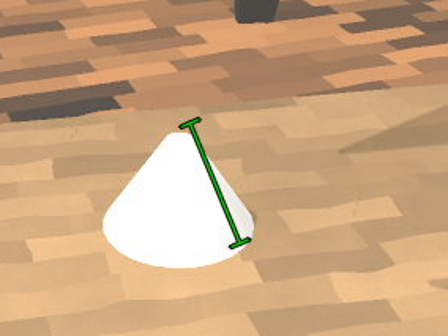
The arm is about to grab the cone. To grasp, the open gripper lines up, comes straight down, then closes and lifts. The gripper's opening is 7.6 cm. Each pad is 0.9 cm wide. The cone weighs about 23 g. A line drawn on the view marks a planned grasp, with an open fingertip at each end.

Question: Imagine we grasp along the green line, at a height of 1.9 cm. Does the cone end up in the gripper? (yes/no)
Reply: no
